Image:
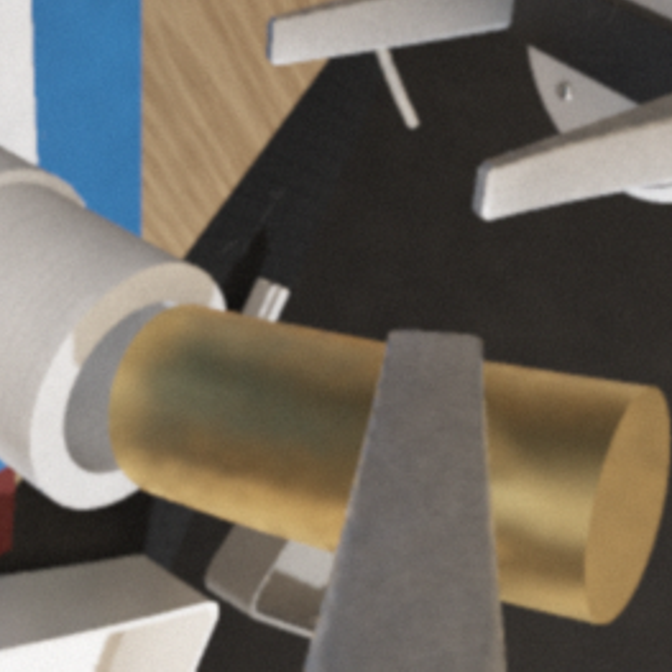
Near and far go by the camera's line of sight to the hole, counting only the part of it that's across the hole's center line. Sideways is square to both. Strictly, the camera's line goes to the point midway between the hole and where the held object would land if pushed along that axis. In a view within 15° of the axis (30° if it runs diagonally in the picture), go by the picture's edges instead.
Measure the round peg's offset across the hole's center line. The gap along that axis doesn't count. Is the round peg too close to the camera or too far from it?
Too far

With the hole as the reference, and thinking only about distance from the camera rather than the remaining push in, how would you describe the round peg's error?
Further from the camera than the target

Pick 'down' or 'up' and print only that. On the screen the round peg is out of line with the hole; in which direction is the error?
up

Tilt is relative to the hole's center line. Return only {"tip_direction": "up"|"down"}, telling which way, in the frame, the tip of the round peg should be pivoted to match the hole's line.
{"tip_direction": "up"}
